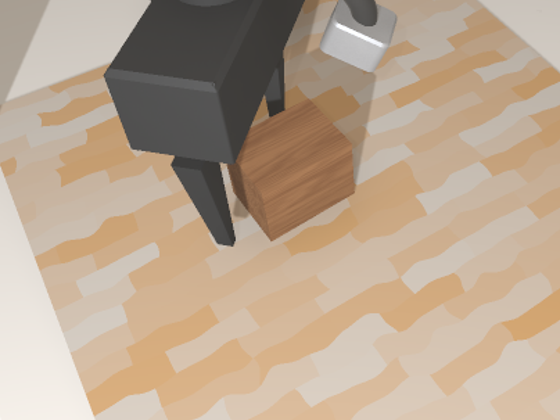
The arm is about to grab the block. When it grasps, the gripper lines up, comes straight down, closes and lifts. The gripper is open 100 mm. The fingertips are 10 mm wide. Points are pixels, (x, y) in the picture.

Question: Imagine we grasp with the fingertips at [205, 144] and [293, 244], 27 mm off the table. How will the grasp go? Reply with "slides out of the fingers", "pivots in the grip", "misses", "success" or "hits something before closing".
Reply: success
